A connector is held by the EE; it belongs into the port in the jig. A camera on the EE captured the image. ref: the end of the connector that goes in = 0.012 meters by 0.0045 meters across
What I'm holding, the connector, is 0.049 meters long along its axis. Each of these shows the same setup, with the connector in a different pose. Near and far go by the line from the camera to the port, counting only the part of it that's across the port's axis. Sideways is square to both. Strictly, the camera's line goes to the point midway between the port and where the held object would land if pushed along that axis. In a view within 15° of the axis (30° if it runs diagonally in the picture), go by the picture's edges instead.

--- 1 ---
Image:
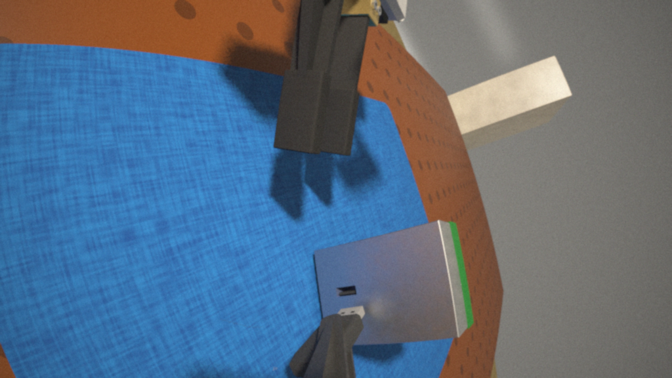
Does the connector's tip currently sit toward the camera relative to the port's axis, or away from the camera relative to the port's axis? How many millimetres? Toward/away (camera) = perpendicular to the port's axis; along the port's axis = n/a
Toward, 4.4 mm

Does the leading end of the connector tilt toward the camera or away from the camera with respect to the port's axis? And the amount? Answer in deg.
Away, 6.8°

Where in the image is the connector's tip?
x=352, y=311

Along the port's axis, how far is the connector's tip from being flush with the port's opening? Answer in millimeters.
4.7 mm

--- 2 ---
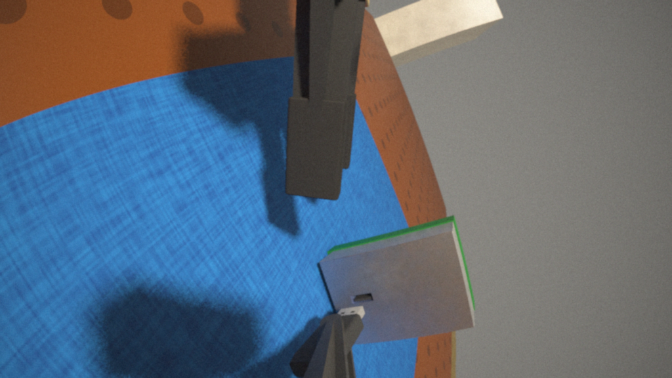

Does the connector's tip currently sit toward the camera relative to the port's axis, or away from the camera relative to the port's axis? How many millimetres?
0.0 mm

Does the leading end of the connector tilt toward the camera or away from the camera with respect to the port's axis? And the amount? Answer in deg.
0.0°

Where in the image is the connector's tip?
x=352, y=311

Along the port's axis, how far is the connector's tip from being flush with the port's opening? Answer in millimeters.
14.8 mm

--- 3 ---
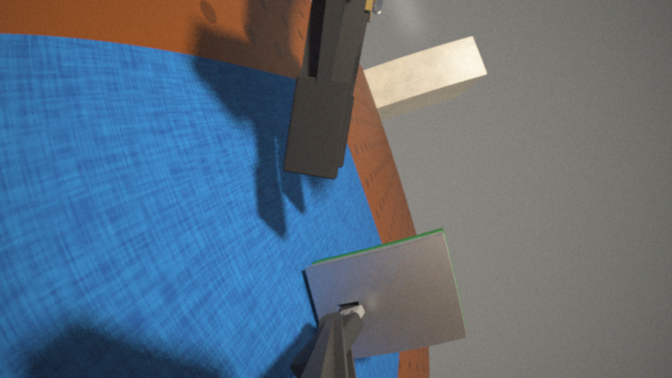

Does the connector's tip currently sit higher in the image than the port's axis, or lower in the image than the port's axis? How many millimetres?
Lower, 0.9 mm

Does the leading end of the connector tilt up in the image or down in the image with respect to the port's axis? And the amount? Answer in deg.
Up, 10.6°

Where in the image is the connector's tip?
x=353, y=311

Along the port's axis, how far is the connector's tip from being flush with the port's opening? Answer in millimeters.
3.1 mm

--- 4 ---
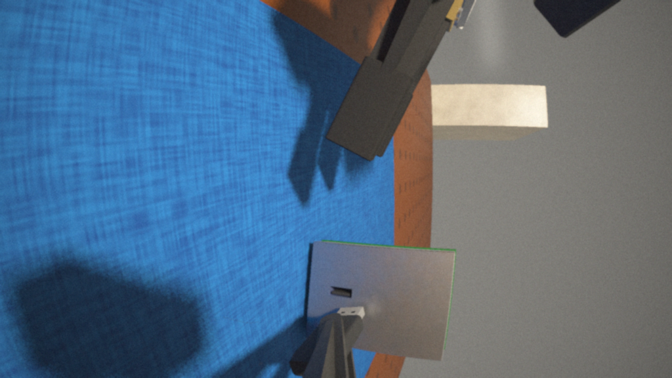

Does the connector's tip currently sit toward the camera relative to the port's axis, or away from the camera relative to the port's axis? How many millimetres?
Toward, 2.3 mm

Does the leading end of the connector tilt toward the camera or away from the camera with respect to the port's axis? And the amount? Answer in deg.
Toward, 9.3°

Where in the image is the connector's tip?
x=352, y=310

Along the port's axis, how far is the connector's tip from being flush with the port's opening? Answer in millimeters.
2.6 mm

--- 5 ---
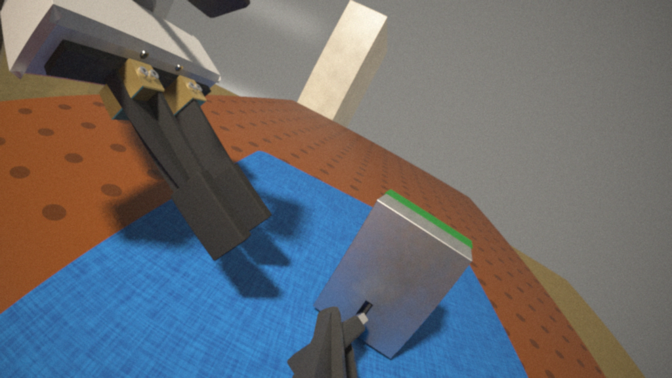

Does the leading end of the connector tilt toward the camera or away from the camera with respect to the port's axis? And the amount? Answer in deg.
Away, 6.6°

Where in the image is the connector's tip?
x=356, y=321

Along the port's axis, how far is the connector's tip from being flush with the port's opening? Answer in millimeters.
12.0 mm

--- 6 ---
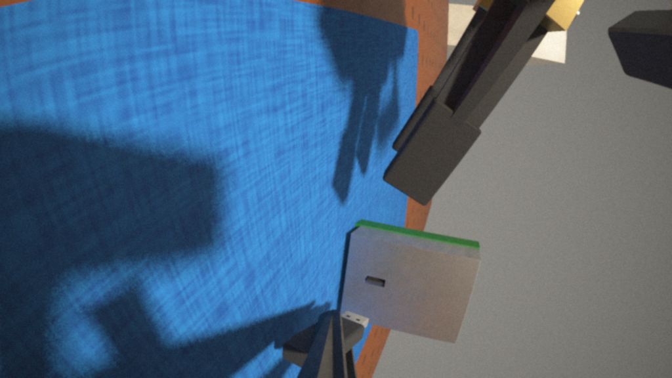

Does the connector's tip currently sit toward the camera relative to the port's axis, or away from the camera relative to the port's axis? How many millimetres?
Away, 7.9 mm

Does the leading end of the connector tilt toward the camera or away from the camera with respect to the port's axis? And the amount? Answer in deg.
Away, 4.4°

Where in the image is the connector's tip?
x=357, y=318

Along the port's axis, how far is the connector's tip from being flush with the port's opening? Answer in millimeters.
29.1 mm

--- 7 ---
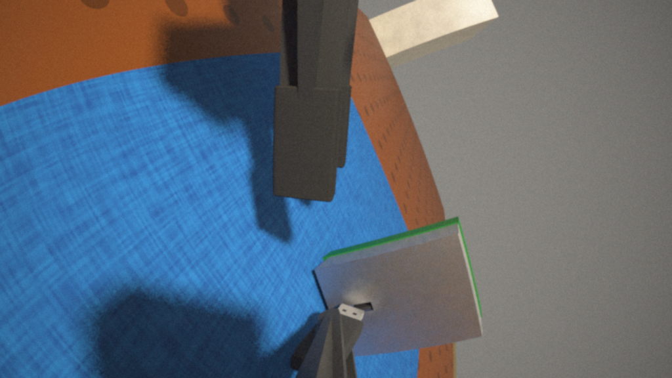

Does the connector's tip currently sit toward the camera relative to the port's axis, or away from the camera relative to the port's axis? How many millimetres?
Away, 2.7 mm

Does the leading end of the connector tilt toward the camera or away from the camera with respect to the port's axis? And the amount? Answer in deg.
0.0°

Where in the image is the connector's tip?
x=352, y=310

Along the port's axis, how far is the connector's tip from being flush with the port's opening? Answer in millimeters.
2.0 mm

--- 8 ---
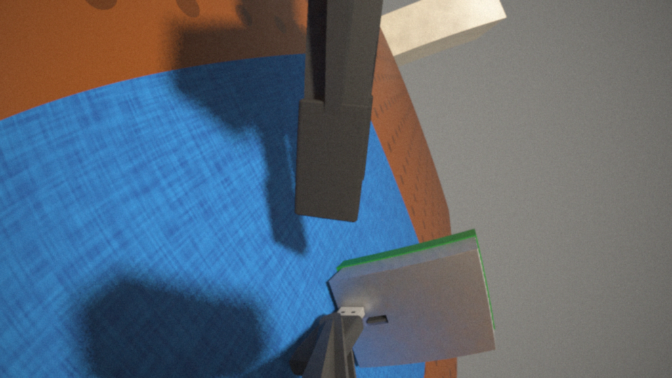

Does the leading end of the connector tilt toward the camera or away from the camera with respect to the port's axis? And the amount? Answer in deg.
0.0°

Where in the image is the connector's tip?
x=352, y=310

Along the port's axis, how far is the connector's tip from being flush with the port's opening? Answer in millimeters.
0.7 mm
